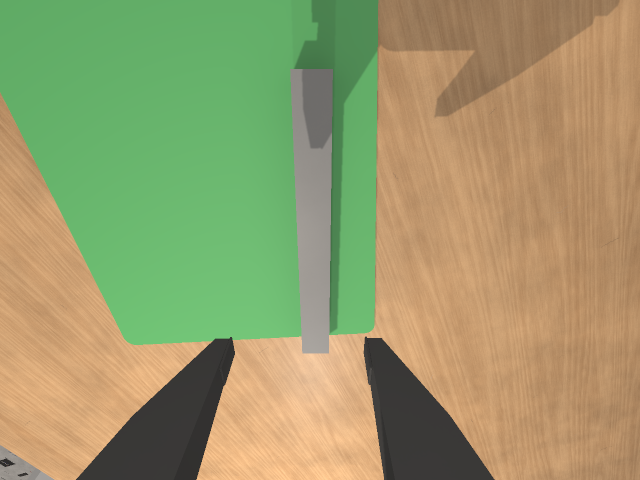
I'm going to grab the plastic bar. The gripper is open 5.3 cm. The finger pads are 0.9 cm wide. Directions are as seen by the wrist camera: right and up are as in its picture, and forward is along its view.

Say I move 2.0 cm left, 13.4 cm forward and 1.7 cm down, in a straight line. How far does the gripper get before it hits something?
About 12.7 cm
